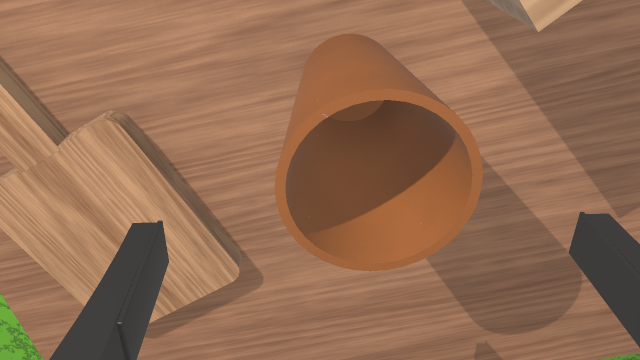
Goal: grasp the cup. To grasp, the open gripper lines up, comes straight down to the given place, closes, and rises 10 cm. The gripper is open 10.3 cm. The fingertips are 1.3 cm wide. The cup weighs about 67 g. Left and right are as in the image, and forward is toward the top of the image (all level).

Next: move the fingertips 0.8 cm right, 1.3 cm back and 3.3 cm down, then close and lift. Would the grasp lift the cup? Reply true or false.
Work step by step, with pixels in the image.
Open fingertips: (218, 214) and (541, 208)
Their height above the table: 12.1 cm
Way in: clear.
Between the pads: nothing. They close 1.0 cm short of it.
Answer: false
